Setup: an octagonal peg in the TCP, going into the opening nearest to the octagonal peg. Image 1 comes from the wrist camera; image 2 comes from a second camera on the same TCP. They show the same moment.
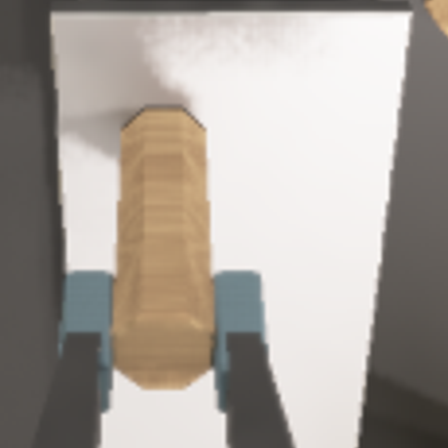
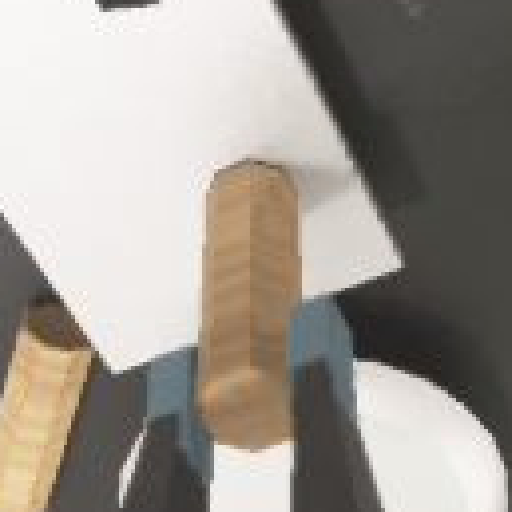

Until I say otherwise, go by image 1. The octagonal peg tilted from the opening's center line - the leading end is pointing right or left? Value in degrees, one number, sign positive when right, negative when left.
0
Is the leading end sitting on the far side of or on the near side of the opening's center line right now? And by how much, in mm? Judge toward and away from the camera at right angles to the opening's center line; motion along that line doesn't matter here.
0.0 mm
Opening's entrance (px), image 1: [163, 143]
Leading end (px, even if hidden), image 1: [163, 143]
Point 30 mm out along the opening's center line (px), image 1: [164, 276]
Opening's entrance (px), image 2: [251, 199]
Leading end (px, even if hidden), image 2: [251, 199]
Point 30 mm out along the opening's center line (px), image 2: [250, 335]
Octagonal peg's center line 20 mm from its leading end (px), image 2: [251, 286]
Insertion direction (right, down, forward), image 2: [0.01, -0.63, 0.78]
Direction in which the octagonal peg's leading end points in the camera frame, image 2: [0.00, -0.63, 0.78]
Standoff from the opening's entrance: 0.2 mm
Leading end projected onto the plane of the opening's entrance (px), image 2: [251, 199]
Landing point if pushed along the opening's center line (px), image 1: [163, 143]
